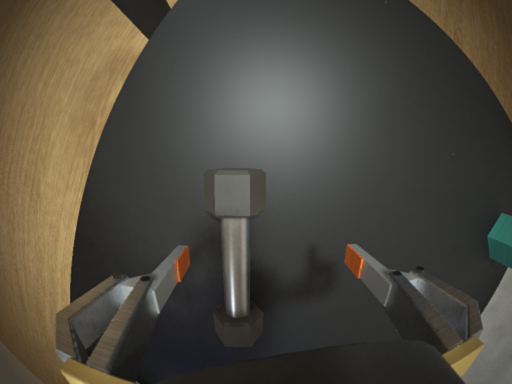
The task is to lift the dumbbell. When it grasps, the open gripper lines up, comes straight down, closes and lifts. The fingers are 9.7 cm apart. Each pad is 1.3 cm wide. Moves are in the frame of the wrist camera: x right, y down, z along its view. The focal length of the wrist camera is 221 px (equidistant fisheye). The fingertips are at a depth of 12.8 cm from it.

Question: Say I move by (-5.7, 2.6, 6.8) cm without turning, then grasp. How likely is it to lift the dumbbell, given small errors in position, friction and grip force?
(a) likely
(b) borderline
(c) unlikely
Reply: a

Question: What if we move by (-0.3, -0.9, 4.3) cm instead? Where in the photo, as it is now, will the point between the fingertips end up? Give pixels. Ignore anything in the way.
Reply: (262, 229)

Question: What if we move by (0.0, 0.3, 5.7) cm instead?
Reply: (265, 240)
